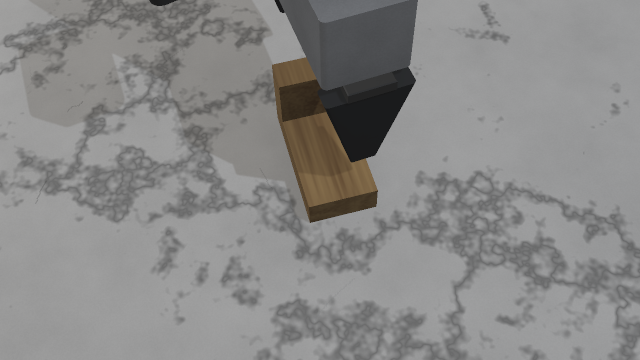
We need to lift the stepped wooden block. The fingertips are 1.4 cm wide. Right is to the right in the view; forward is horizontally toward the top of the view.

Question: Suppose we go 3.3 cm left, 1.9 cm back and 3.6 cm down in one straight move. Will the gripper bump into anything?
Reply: Yes
